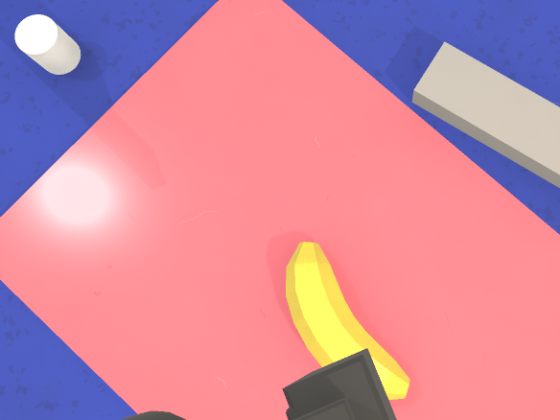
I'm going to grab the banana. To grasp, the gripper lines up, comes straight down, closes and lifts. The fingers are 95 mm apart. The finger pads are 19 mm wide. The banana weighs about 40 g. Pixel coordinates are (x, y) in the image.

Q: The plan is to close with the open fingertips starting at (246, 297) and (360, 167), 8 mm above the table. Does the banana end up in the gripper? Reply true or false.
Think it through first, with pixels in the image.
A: Way in: clear.
The fingers overlap it by 11 mm from their tips.
They only catch its edge, so the first finger pushes it aside.
Answer: false
